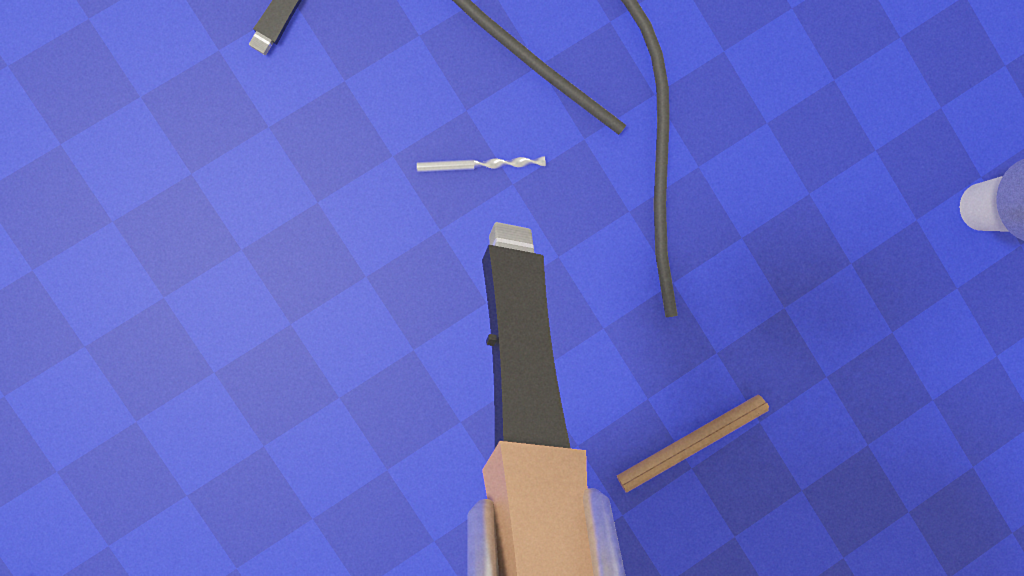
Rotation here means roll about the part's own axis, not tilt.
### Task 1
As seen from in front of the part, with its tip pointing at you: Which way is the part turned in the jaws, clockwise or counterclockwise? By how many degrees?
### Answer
counterclockwise, 23 degrees

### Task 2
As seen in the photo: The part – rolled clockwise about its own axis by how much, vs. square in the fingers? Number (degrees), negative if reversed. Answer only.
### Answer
23
